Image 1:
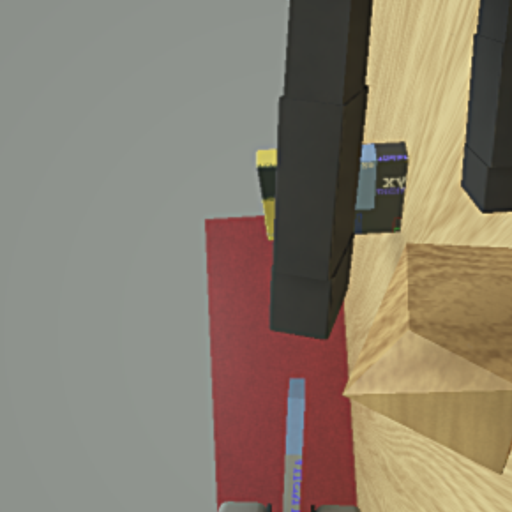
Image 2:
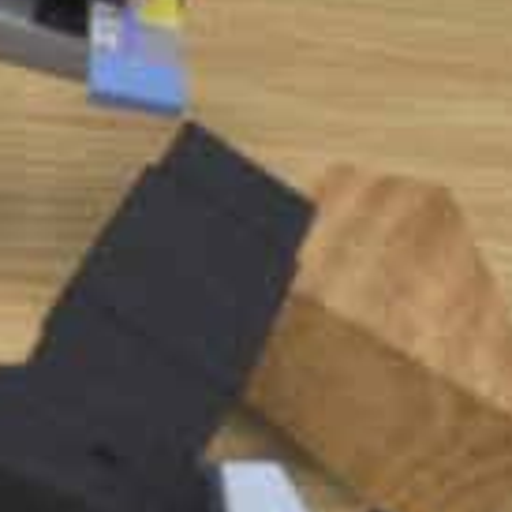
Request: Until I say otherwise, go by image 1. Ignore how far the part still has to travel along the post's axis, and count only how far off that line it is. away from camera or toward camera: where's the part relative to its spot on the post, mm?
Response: away from camera, 15.1 mm
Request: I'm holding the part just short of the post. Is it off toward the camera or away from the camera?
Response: It's off away from the camera.
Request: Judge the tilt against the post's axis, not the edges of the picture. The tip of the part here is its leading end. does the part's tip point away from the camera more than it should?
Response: yes
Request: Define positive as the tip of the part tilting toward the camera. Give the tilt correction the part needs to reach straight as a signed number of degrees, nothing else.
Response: 23
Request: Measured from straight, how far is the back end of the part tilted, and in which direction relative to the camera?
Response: 23°, toward the camera
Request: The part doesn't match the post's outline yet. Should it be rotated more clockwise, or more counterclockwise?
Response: It should be rotated more counterclockwise.
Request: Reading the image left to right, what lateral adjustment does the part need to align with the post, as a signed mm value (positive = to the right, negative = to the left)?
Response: -1.9 mm
